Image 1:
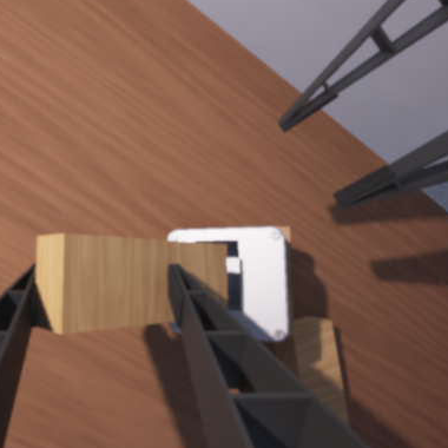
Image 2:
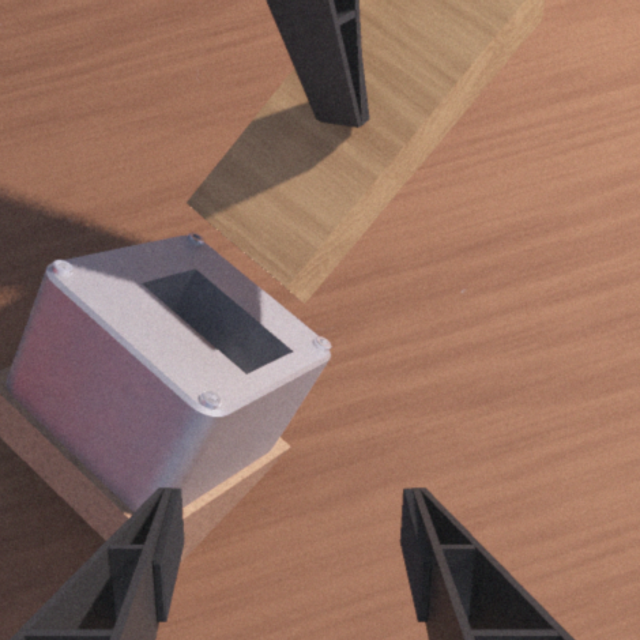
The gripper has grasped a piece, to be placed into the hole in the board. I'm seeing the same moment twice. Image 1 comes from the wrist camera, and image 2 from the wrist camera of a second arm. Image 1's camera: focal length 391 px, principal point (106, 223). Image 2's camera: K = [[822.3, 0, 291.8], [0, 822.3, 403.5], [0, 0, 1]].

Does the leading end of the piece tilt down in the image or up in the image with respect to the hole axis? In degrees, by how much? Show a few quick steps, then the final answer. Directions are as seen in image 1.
Leading end at (210, 278)
50 mm back along its center line: (151, 279)
If it were straight, that would be at (192, 282)
The difference has a component of 1.4 px up in the image
At about 1.96 px/mm, that's 1.4 / 1.96 = 0.7 mm
Its back end leans asin(0.7 / 50) = 1° that way, so its leading end points down in the image
Answer: Down, 1°
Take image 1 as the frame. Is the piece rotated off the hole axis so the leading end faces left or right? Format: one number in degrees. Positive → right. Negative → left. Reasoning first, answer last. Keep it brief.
Leading end at (210, 278)
50 mm back along its center line: (151, 279)
If it were straight, that would be at (192, 282)
The difference has a component of 44.4 px left
At about 1.9 px/mm, that's 44.4 / 1.9 = 23.4 mm
Its back end leans asin(23.4 / 50) = 28° that way, so its leading end points right
Answer: 28
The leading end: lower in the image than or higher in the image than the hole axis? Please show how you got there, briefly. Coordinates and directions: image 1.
Leading end at (210, 278), hole at (217, 274)
Gap along the axis ≈ 24.1 mm
Pushed straight in, it lands at (217, 277)
Its miss has a component of 2.5 px down in the image
Scale that way ≈ 1.51 px/mm
Offset = 2.5 / 1.51 = 1.7 mm
Answer: Lower
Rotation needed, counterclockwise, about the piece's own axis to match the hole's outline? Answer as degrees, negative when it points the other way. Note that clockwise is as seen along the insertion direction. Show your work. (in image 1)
Across its leading end, its midline runs from (210, 244) to (211, 313)
Matched to the hole, that would run from (210, 244) to (211, 313)
So it's rolled about 0°
Answer: 0
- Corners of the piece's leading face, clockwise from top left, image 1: (194, 245), (226, 244), (228, 315), (195, 311)
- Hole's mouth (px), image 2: (219, 318)
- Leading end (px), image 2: (246, 254)
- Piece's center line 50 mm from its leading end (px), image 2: (352, 126)
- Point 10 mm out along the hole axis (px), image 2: (231, 294)
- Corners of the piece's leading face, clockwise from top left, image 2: (185, 202), (286, 287), (304, 303), (212, 225)
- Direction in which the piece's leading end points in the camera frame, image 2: [-0.64, 0.76, 0.10]
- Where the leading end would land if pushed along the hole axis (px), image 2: (215, 315)
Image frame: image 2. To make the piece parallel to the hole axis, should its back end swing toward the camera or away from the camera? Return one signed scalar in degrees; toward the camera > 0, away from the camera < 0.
25
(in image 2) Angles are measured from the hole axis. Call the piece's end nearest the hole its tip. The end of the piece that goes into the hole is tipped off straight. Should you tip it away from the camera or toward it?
away
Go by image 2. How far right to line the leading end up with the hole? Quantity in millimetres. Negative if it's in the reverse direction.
1.5
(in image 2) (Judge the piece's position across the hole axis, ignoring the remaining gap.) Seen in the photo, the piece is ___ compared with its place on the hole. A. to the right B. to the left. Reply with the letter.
B
